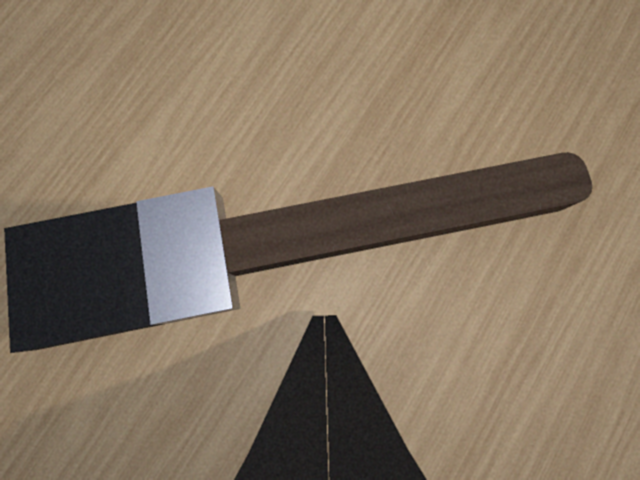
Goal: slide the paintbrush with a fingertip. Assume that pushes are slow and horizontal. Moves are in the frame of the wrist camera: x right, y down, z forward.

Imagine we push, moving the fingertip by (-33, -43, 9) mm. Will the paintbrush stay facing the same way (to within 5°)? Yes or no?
No
